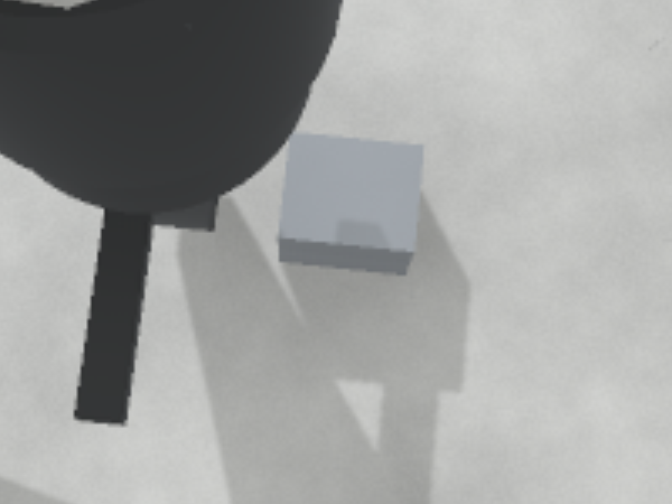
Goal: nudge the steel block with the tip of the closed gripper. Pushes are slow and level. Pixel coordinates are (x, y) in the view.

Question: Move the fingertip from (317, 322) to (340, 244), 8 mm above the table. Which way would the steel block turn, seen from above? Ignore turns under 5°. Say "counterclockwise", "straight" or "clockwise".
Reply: straight
